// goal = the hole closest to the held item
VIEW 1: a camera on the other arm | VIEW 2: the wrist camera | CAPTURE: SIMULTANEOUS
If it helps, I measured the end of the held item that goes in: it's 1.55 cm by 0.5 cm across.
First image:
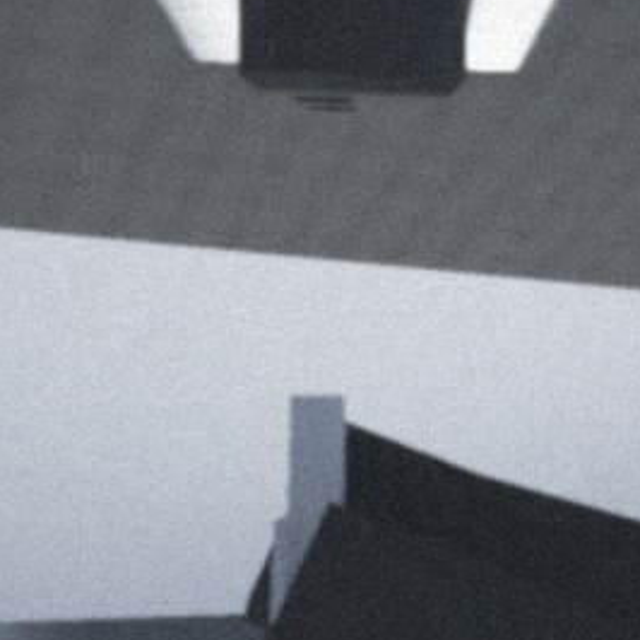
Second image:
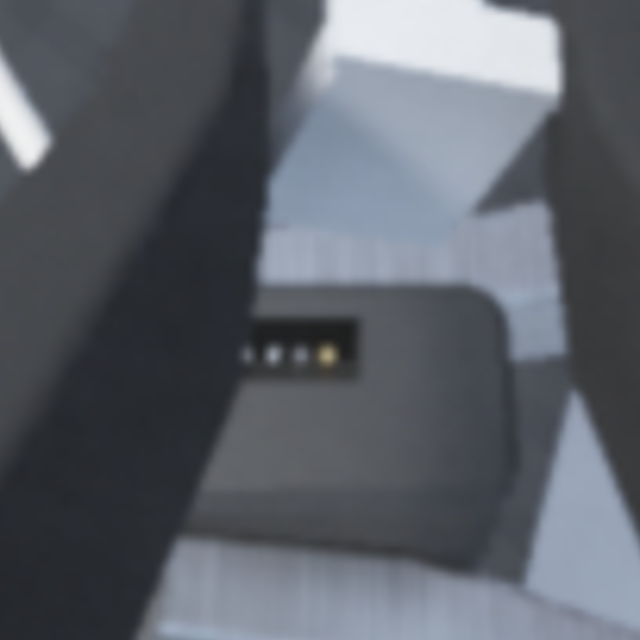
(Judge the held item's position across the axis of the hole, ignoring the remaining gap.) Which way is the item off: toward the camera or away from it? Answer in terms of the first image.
Toward the camera, 6 mm.
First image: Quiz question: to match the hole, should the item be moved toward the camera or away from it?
Away from it
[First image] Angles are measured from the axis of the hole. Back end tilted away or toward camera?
toward
